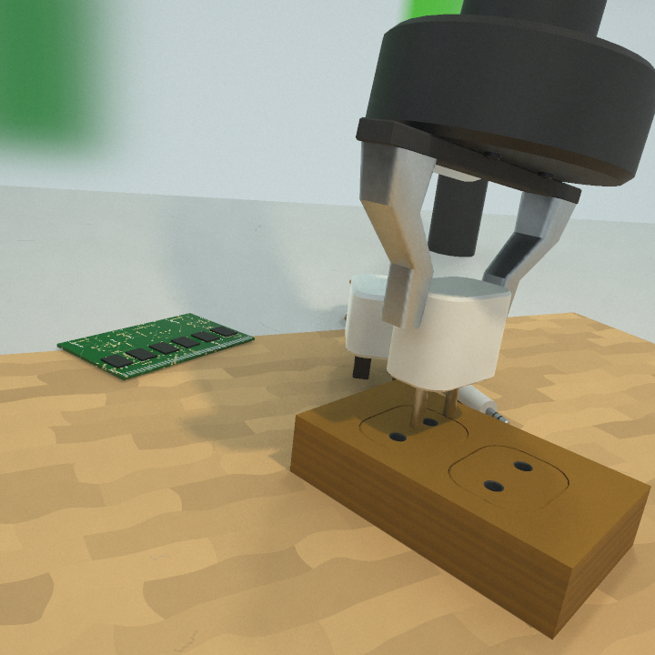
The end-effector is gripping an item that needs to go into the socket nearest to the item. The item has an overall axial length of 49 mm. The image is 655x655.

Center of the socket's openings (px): (414, 429)
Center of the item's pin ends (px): (432, 421)
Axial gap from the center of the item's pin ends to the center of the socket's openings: 1.9 mm
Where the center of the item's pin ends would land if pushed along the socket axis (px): (431, 426)
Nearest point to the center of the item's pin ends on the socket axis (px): (415, 424)
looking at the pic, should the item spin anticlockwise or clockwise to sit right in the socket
anticlockwise
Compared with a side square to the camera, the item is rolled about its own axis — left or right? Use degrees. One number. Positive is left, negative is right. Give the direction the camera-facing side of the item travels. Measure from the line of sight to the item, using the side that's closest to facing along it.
33
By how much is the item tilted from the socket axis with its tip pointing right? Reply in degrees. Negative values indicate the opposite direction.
0
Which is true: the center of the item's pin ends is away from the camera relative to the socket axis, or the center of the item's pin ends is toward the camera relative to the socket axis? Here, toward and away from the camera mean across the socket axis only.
Away
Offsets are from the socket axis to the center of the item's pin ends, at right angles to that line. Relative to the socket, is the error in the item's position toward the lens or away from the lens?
Away from the lens
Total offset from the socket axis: 7.6 mm
